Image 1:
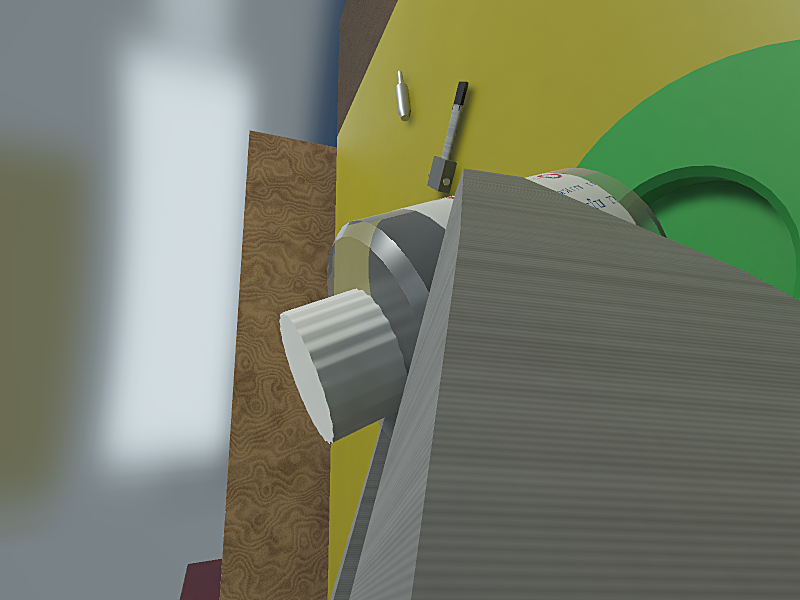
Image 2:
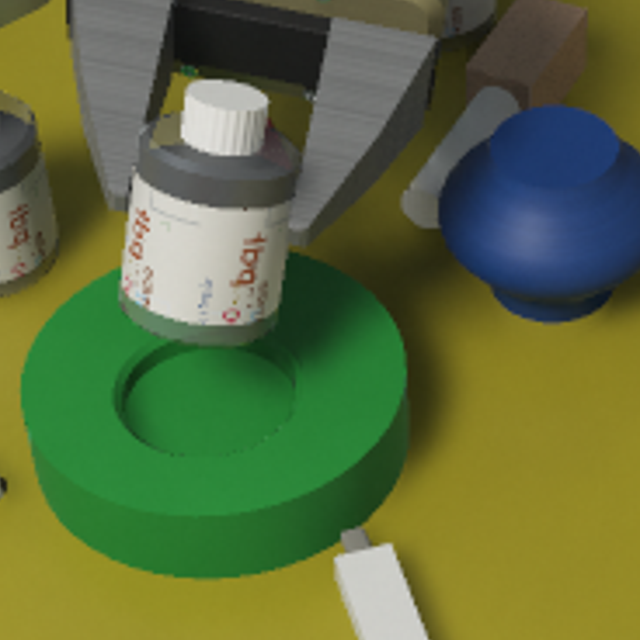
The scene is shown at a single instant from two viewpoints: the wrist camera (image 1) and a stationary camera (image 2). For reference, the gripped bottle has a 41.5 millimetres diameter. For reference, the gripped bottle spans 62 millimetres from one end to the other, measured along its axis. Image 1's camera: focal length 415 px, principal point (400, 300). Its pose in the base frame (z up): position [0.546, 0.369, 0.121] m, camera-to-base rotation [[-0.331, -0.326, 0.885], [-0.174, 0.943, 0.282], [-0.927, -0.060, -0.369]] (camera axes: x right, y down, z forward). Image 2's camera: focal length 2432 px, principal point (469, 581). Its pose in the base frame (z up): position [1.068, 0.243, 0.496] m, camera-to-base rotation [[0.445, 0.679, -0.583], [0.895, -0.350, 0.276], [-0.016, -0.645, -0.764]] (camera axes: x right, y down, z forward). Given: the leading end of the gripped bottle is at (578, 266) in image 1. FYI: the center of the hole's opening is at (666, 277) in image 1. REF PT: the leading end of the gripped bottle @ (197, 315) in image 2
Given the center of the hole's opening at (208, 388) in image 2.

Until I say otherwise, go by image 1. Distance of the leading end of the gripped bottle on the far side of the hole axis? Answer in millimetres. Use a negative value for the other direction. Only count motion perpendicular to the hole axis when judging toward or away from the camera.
0

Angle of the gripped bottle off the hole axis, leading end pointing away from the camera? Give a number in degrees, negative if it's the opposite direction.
8

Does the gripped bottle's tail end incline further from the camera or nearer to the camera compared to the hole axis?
nearer

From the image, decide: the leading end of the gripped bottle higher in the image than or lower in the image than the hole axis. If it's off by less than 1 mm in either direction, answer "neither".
neither
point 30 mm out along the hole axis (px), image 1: (568, 266)
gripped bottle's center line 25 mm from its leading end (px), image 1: (489, 302)
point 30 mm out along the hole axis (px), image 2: (196, 308)
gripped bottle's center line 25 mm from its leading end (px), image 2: (209, 228)
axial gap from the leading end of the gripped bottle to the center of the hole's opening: 27 mm
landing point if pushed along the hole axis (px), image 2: (207, 388)
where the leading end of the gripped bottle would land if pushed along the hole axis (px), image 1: (667, 277)
